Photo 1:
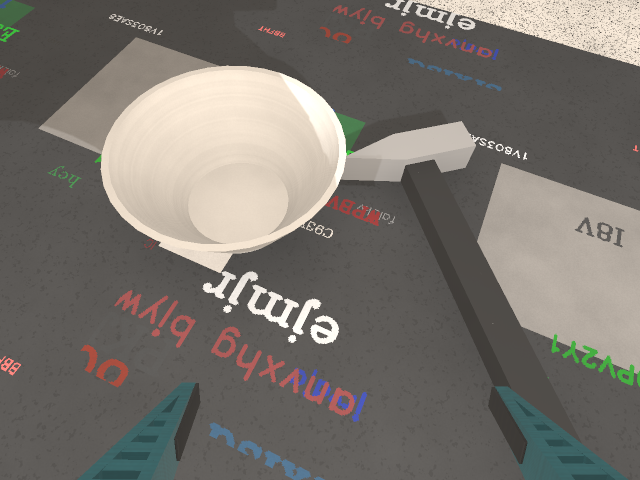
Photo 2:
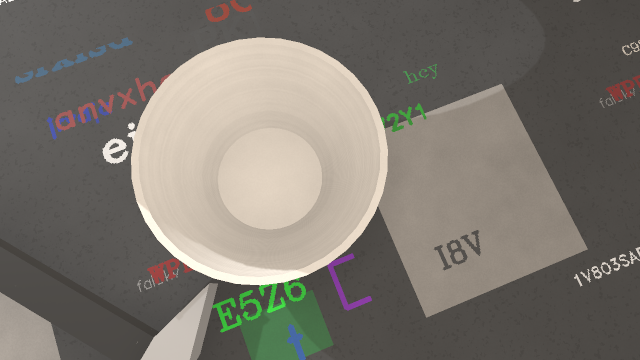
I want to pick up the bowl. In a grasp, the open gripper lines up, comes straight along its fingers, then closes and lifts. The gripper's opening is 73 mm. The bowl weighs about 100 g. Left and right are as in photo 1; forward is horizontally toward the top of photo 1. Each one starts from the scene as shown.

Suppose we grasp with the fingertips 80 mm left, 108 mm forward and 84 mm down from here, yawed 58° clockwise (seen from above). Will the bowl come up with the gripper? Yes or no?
No

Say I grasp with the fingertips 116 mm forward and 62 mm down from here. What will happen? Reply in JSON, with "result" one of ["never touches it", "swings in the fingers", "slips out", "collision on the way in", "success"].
{"result": "swings in the fingers"}
